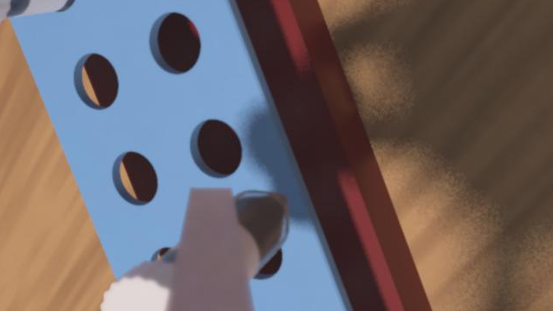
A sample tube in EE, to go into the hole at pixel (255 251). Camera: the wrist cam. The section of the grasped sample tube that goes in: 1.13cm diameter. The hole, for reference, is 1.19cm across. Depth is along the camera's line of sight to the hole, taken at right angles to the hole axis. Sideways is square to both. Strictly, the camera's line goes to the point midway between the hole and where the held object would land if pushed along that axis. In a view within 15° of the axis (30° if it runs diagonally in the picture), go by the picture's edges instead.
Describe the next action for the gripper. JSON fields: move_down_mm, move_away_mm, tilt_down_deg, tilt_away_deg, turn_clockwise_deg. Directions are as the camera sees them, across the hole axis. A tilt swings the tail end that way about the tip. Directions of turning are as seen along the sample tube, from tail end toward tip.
{"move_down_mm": 5.3, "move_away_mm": 18.2, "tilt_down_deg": -6, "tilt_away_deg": 1, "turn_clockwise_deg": 0}
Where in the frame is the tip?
(280, 200)
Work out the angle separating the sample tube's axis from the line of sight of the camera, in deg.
31°
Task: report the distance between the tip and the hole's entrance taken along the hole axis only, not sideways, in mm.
11.3 mm
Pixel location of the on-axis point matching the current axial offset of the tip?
(227, 271)
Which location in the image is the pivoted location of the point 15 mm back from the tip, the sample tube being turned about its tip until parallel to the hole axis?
(238, 226)
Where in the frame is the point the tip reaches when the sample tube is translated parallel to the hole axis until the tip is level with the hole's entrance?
(306, 183)
